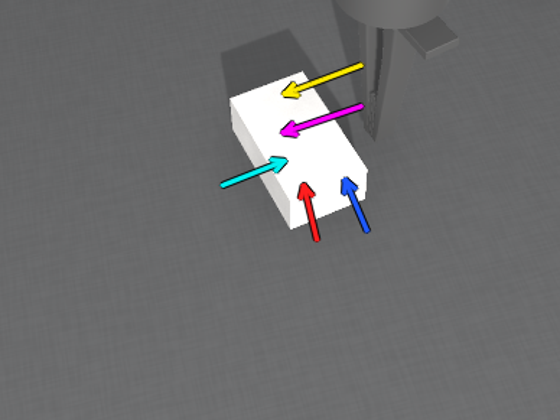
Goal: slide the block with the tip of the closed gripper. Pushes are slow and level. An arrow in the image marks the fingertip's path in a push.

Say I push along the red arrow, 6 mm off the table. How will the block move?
It slides along with almost no turn.
